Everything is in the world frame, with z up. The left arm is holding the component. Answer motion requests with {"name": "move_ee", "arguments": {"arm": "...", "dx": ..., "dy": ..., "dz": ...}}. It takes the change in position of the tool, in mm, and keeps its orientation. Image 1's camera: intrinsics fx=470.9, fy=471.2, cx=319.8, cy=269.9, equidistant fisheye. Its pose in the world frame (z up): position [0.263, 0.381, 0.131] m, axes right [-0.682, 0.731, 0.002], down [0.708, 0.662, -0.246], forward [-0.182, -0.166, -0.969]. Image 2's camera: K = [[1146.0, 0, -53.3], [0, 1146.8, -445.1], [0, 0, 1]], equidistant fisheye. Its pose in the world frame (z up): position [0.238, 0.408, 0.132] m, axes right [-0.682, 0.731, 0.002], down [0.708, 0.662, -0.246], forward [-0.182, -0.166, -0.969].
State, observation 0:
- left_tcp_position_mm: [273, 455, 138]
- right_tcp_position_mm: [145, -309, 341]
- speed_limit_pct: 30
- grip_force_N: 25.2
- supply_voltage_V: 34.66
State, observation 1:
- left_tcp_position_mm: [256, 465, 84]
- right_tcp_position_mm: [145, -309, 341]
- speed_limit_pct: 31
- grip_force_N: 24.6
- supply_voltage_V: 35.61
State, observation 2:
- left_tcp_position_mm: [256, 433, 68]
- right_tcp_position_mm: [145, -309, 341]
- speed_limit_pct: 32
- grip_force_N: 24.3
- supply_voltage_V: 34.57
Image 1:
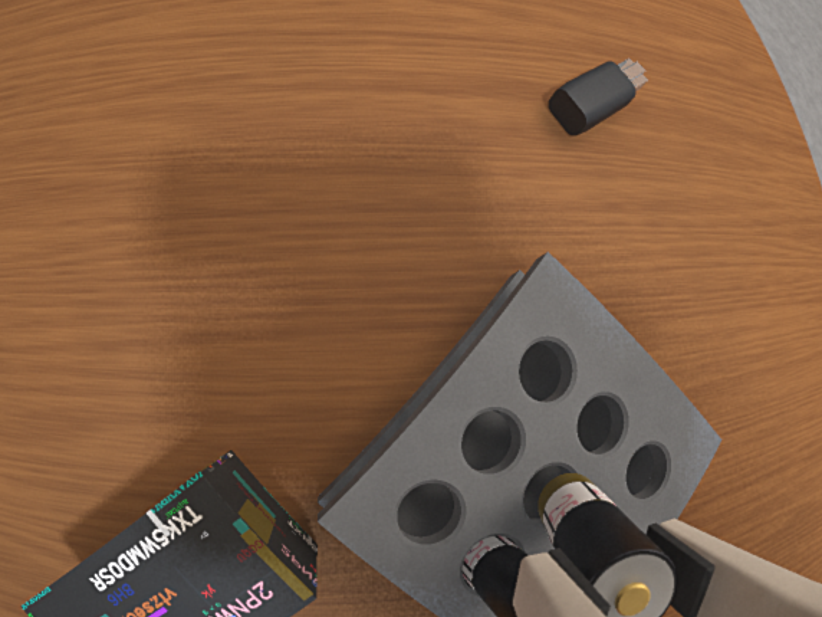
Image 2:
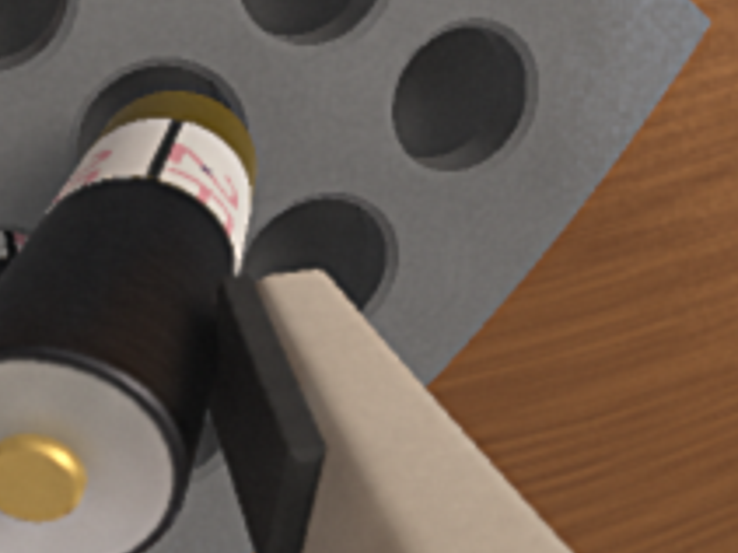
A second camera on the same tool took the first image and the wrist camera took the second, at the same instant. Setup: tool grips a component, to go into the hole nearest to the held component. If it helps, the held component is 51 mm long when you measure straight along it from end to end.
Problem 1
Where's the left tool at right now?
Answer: [256, 433, 68]
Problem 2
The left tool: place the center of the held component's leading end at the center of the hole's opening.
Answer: {"name": "move_ee", "arguments": {"arm": "left", "dx": 0, "dy": 0, "dz": -8}}
